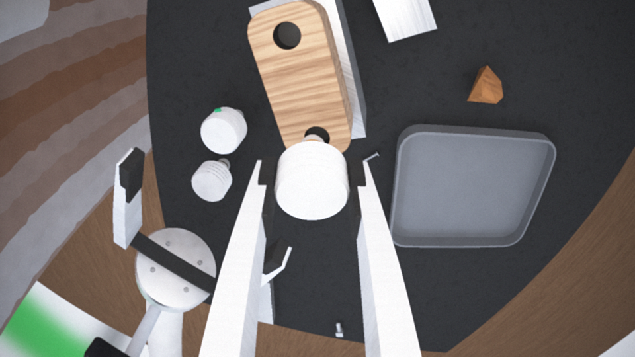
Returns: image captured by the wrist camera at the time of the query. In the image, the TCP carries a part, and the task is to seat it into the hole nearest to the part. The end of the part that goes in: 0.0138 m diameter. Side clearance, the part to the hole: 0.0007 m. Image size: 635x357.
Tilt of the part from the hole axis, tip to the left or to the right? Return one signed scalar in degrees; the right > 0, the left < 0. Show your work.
Tip at [312, 142]
30 mm back along its center line: [312, 177]
If it were straight, that would be at [302, 171]
The difference has a component of 10.9 px to the right
At about 2.03 px/mm, that's 10.9 / 2.03 = 5.4 mm
Its back end leans asin(5.4 / 30) = 10° that way, so its tip points to the left
Answer: -10
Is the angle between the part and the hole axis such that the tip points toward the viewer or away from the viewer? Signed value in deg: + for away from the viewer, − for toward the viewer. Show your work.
Tip at [312, 142]
30 mm back along its center line: [312, 177]
If it were straight, that would be at [302, 171]
The difference has a component of 3.8 px away from the viewer
At about 1.65 px/mm, that's 3.8 / 1.65 = 2.3 mm
Its back end leans asin(2.3 / 30) = 4° that way, so its tip points toward the viewer
Answer: -4
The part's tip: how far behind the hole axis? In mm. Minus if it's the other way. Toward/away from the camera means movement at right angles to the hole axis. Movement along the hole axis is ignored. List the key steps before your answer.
Tip at [312, 142], hole at [317, 137]
Gap along the axis ≈ 3.4 mm
Pushed straight in, it lands at [313, 139]
Its miss has a component of 2.6 px away from the viewer
Scale that way ≈ 1.5 px/mm
Offset = 2.6 / 1.5 = 1.7 mm
Answer: 1.7
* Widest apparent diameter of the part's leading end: 19 px
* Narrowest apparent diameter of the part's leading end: 15 px
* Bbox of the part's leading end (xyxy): [303, 134, 322, 149]
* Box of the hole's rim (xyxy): [304, 126, 330, 149]
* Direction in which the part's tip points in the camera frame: [0.00, -0.68, 0.74]
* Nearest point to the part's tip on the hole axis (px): [316, 140]
